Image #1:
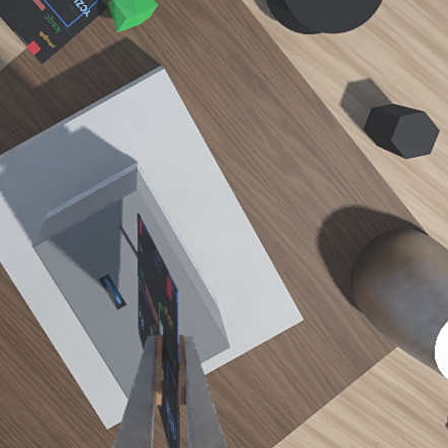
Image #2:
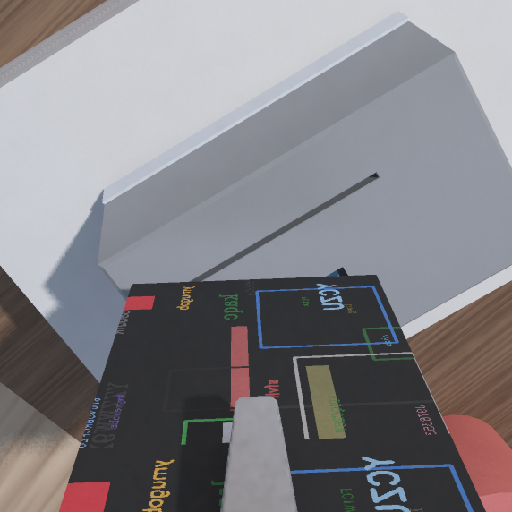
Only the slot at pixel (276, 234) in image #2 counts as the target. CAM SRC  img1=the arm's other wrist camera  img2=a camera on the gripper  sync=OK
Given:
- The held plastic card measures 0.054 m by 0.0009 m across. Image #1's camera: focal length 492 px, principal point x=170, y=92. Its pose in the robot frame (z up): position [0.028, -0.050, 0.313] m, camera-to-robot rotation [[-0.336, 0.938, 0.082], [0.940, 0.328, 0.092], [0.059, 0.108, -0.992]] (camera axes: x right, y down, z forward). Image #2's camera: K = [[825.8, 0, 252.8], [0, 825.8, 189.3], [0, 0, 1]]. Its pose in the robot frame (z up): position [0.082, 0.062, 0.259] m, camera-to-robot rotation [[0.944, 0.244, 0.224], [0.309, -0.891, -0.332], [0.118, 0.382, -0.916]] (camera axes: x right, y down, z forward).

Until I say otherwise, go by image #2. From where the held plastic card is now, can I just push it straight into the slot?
Not yet. Tilt the held plastic card's rear end 3° to the right and 9° away from the viewer, pivoting on its leading end. Twist it 29° anticlockwise, as seen from its rear end. Move the held plastic card 8 mm to the right and 2 mm toward the viewer. Then slide it straight in.
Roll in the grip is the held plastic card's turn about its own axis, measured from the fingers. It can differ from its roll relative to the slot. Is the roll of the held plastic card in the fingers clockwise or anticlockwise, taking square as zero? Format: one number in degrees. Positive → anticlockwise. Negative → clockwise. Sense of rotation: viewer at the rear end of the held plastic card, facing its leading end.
0
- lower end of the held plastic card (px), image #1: x=138, y=272
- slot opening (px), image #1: x=147, y=272
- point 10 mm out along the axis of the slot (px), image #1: x=147, y=282
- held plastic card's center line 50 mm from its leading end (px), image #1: x=156, y=325
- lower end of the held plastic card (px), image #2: x=254, y=280
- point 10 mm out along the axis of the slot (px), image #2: x=283, y=253
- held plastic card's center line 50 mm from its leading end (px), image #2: x=261, y=393
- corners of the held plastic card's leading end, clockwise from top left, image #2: x=138, y=283, x=369, y=274, x=369, y=278, x=138, y=287
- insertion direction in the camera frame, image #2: [-0.12, -0.38, 0.92]
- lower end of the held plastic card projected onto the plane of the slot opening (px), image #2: x=247, y=252
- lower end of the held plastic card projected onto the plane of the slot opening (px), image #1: x=138, y=258
